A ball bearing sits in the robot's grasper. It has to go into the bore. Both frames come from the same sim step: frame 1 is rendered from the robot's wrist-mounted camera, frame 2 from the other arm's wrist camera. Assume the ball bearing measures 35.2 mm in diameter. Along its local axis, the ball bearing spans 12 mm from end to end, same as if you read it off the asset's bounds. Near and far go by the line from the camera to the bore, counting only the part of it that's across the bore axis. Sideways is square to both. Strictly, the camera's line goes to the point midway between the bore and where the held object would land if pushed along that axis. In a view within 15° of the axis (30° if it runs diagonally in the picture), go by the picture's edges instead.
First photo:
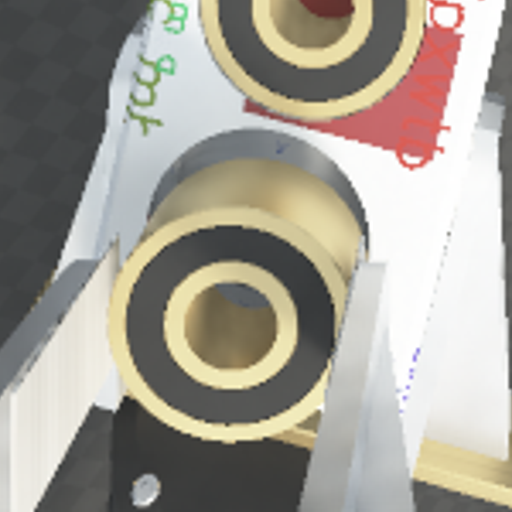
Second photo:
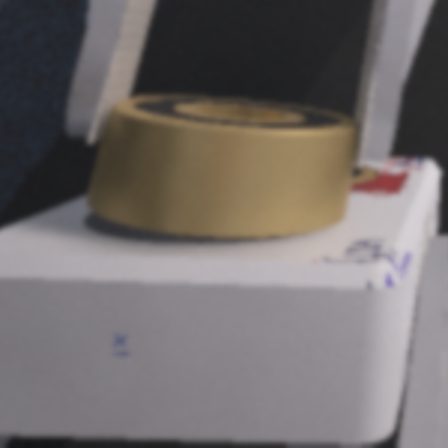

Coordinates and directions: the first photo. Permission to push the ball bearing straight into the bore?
No. Swing the ball bearing's rear end 4° to the left, pivoting on its leading end. Shift the ball bearing 1.5 mm to the left and 2.8 mm toward the viewer. Then guide it straight in.
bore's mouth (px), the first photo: (257, 240)
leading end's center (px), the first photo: (253, 267)
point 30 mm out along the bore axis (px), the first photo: (173, 399)
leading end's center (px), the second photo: (221, 204)
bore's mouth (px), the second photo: (221, 213)
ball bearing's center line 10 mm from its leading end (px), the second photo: (238, 126)
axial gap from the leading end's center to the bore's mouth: 1.7 mm
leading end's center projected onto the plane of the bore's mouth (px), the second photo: (219, 218)
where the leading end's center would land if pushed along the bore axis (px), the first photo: (257, 259)

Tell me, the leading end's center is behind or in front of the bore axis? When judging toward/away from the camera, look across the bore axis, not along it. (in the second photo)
in front

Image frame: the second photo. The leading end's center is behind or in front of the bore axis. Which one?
in front
